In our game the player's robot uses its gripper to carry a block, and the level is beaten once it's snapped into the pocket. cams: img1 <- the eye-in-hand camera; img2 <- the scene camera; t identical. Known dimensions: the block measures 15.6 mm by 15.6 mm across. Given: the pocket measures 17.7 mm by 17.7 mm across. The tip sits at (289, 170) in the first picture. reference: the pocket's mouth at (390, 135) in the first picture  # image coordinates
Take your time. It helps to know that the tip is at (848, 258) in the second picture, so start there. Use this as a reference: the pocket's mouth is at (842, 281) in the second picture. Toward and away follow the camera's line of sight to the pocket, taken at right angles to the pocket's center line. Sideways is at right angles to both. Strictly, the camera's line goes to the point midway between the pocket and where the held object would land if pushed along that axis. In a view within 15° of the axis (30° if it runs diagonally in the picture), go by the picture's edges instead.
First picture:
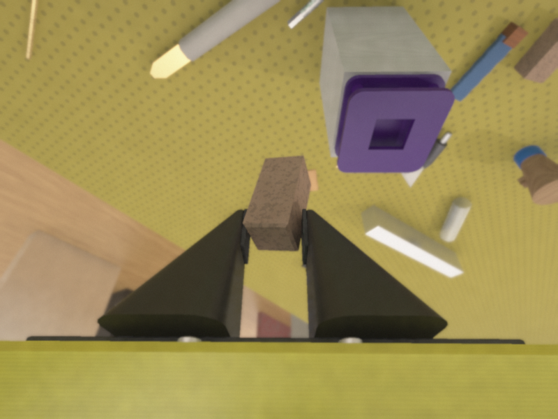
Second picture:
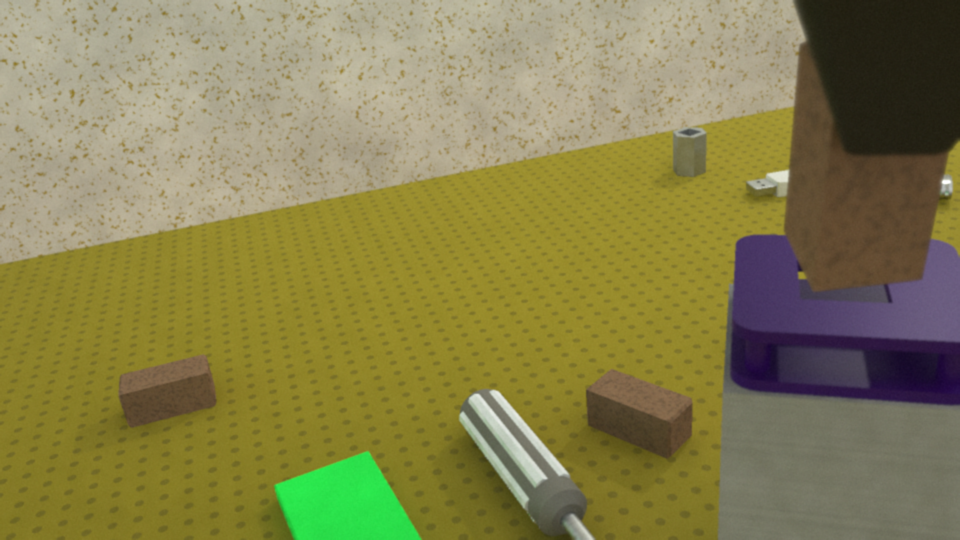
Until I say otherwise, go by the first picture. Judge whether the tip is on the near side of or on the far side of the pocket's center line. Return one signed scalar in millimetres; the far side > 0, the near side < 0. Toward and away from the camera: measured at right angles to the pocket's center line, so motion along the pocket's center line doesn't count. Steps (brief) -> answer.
The first picture: tip at (289, 170), pocket at (390, 135)
The second picture: tip at (848, 258), pocket at (842, 281)
Let g be the gap along the axis, d the offset away from the first picture's camera, and s the offset to the right in the first picture
s ≈ -45.3 mm
In the first picture it looks -2.7 mm out along the axis: 0.65 g + 0.74 d + 0.17 s = -2.7
In the second picture it looks 0.6 mm across the axis (right is positive): 0.91 d - 0.41 s = 0.6
Solving: g = 30.2 mm, d = -19.8 mm
Answer: -19.8

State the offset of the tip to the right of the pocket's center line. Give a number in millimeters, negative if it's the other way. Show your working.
Tip at (289, 170), pocket at (390, 135)
Gap along the axis ≈ 29.7 mm
Pushed straight in, it lands at (288, 126)
Its miss has a component of 98.6 px left
Scale that way ≈ 2.17 px/mm
Offset = 98.6 / 2.17 = 45.4 mm
Answer: -45.4

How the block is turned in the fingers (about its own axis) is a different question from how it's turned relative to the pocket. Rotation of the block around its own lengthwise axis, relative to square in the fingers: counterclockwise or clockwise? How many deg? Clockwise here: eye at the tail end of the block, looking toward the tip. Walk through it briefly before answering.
Across its tip, its midline runs from (273, 171) to (305, 169)
Square in the fingers, that would run from (272, 167) to (305, 172)
So it's rolled about 15° counterclockwise
Answer: counterclockwise, 15 degrees

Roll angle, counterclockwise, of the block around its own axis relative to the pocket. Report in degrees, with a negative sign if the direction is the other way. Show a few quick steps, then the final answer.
Across its tip, its midline runs from (273, 171) to (305, 169)
Matched to the pocket, that would run from (272, 168) to (305, 172)
So it's rolled about 15° counterclockwise
Answer: 15

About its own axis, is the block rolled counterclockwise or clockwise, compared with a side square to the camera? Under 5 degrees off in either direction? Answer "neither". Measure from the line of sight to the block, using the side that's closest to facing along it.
counterclockwise

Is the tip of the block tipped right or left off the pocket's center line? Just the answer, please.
right

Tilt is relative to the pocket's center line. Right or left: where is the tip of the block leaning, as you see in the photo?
right
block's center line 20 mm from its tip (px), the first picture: (279, 207)
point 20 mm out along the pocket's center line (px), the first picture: (401, 163)
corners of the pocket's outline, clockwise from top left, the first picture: (376, 119), (415, 118), (403, 149), (368, 149)
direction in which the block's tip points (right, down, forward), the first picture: [0.20, -0.76, 0.61]
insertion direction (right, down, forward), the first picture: [0.01, -0.77, 0.63]
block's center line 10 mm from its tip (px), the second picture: (856, 205)
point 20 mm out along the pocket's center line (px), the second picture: (851, 194)
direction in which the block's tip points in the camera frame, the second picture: [0.15, 0.78, 0.61]
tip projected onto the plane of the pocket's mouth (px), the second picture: (832, 415)
